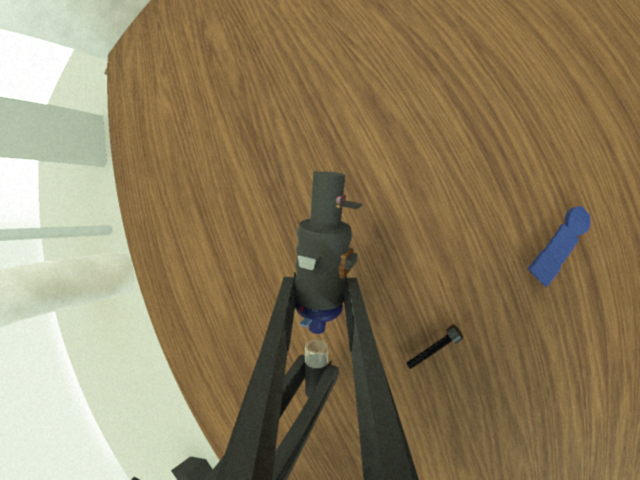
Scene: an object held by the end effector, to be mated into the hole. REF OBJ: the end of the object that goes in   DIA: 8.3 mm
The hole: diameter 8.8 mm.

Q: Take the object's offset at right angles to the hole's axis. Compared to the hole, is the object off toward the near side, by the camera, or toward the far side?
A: Toward the near side, 1.7 mm.
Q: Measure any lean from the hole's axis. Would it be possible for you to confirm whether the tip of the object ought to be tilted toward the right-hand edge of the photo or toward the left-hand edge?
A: It ought to be tilted toward the right-hand edge.
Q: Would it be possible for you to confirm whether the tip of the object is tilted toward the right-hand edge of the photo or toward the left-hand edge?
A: It is tilted toward the left-hand edge.
